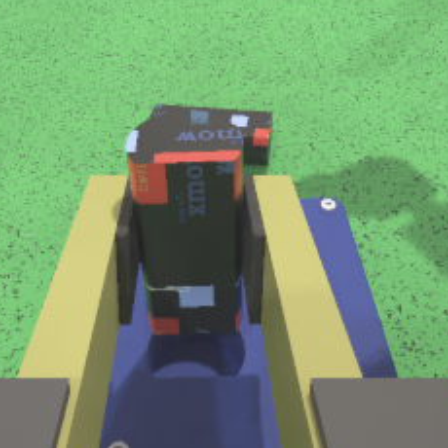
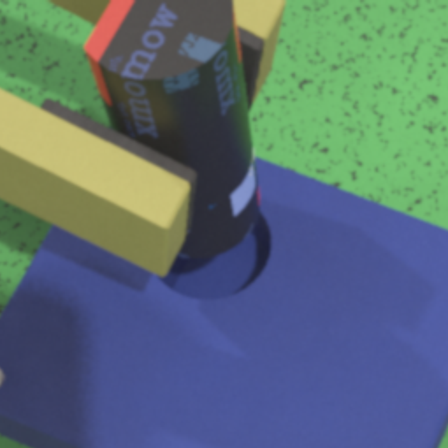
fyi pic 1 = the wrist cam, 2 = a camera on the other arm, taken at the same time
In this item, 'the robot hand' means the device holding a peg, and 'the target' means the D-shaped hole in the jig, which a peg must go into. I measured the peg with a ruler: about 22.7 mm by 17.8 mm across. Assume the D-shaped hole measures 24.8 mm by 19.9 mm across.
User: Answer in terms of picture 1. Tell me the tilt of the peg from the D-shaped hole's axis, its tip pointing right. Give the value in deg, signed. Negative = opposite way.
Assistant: 0
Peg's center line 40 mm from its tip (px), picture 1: (186, 179)
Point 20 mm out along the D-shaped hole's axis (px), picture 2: (196, 186)
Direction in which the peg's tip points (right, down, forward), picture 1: [0.04, 0.84, 0.54]
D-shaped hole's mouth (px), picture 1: (196, 349)
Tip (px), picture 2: (199, 204)
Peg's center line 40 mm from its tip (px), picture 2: (165, 57)
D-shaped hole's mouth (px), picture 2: (209, 243)
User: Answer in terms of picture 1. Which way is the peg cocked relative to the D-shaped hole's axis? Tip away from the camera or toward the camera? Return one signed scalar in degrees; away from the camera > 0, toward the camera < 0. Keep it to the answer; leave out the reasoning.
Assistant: 0
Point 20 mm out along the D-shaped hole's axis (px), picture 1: (192, 296)
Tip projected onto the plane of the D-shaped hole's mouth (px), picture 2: (209, 245)
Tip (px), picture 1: (195, 310)
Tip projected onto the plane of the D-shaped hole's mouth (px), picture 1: (197, 349)
